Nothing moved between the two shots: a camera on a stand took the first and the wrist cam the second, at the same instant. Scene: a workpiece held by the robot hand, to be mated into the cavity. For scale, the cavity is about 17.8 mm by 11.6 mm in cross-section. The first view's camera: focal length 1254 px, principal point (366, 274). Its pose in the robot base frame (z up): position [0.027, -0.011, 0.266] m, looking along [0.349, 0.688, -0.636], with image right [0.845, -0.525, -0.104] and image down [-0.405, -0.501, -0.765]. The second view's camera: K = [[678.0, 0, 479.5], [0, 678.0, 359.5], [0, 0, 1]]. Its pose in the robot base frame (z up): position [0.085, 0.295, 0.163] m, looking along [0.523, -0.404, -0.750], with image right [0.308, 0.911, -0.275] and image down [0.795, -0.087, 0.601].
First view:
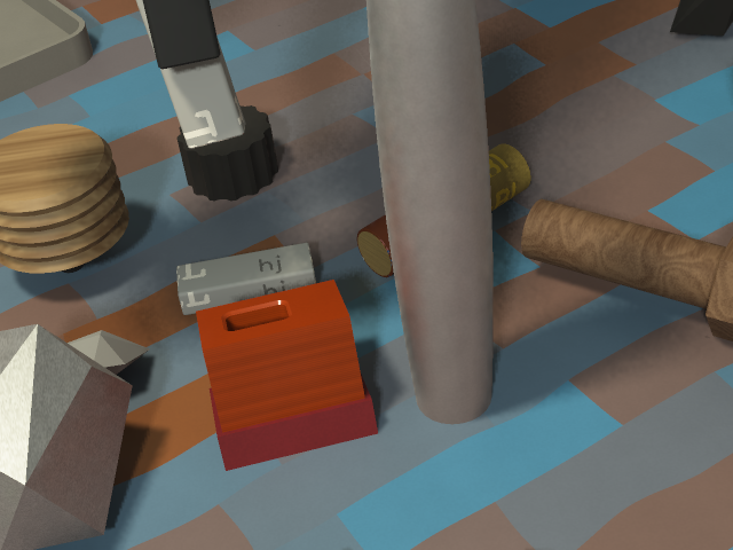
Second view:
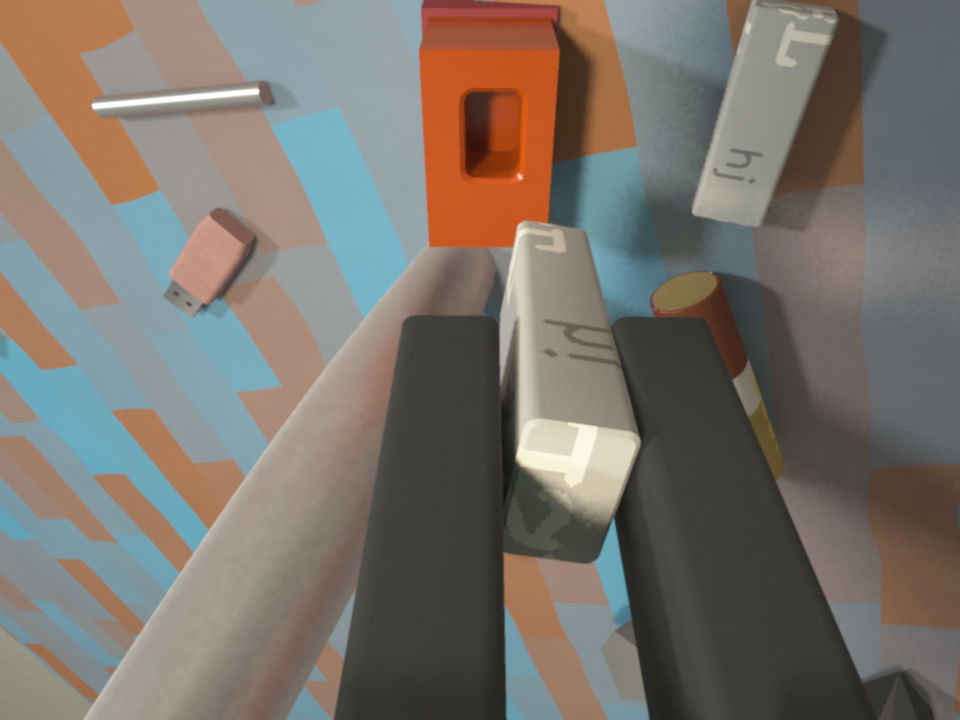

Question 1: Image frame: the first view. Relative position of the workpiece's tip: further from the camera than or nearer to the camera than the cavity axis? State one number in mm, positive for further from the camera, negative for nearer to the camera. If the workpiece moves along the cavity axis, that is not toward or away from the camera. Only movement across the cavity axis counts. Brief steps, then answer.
The first view: tip at (217, 136), cavity at (256, 315)
The second view: tip at (542, 276), cavity at (493, 138)
Let g be the gap along the axis, d the offset away from the first view's camera, and s the offset to the right in the first view
s ≈ 0.2 mm
In the first view it looks 50.1 mm out along the axis: 0.91 g + 0.42 d = 50.1
In the second view it looks 6.9 mm across the axis (right is positive): 1.0 d - 0.04 s = 6.9
Solving: g = 51.9 mm, d = 6.9 mm
Answer: 6.9

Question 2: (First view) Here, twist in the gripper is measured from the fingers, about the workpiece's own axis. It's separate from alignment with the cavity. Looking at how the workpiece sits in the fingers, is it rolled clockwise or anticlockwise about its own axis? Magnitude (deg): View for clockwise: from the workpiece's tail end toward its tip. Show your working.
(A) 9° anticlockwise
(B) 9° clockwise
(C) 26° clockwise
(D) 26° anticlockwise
Across its tip, its midline runs from (191, 143) to (244, 129)
Square in the fingers, that would run from (191, 144) to (243, 127)
So it's rolled about 9° clockwise
Answer: B

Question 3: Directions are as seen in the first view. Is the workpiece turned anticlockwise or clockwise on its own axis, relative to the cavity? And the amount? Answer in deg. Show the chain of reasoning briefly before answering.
Across its tip, its midline runs from (191, 143) to (244, 129)
Matched to the cavity, that would run from (191, 144) to (243, 127)
So it's rolled about 9° clockwise
Answer: 9° clockwise

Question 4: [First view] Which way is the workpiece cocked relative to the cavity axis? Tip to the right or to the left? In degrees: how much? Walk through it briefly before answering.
Tip at (217, 136)
20 mm back along its center line: (194, 68)
If it were straight, that would be at (201, 65)
The difference has a component of 8.0 px to the left
At about 3.76 px/mm, that's 8.0 / 3.76 = 2.1 mm
Its tail end leans asin(2.1 / 20) = 6° that way, so its tip points to the right
Answer: 6° right
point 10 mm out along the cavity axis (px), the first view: (249, 284)
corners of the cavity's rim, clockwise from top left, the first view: (224, 314), (284, 300), (289, 316), (227, 330)
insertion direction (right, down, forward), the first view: [0.16, 0.90, 0.41]
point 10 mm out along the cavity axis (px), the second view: (493, 157)
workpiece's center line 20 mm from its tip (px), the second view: (549, 350)
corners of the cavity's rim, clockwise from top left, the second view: (463, 93), (523, 93), (519, 180), (465, 180)
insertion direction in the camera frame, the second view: [0.01, -0.63, 0.78]
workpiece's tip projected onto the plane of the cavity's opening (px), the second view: (527, 140)
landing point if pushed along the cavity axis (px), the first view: (254, 305)

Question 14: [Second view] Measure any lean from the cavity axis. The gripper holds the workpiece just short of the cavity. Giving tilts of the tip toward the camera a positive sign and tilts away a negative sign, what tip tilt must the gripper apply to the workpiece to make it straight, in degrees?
+6°
